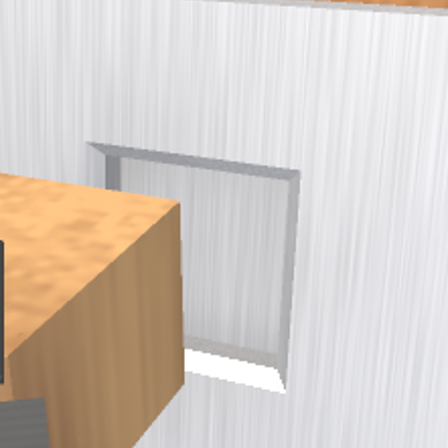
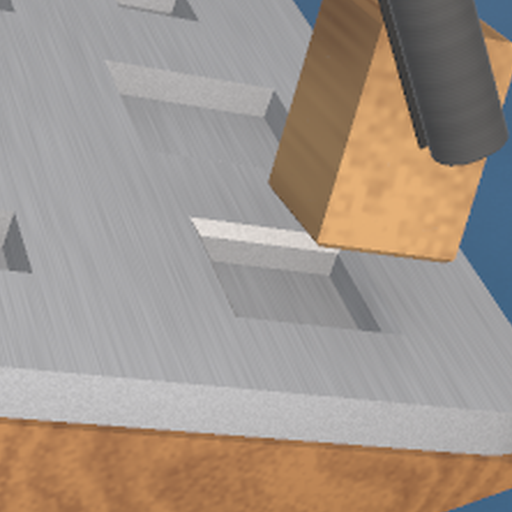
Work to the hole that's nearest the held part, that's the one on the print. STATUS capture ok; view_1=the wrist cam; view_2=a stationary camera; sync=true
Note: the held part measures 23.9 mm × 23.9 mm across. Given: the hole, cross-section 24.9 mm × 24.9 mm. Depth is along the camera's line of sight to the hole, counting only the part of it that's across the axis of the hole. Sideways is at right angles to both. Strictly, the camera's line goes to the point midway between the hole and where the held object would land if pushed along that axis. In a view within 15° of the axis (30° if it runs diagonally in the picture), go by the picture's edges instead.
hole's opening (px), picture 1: [183, 265]
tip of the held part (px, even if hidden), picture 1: [95, 274]
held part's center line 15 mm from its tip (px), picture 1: [29, 332]
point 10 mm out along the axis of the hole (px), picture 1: [148, 290]
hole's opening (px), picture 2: [295, 275]
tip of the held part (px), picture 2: [357, 226]
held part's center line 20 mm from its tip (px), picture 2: [393, 109]
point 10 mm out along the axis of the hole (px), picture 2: [315, 220]
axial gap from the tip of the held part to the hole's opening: 10 mm
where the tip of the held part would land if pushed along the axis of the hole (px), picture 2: [336, 283]
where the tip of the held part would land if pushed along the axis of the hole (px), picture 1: [134, 249]
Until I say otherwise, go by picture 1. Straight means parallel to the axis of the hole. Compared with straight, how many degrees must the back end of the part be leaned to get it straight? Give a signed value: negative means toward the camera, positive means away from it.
-5°
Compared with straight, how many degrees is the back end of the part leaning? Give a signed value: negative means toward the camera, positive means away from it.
+5°
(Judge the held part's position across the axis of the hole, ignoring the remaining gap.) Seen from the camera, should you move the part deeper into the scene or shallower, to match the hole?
Shallower
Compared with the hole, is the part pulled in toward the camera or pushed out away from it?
Pushed out
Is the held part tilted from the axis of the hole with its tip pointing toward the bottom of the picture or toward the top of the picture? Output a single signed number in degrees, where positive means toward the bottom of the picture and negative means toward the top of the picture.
-6
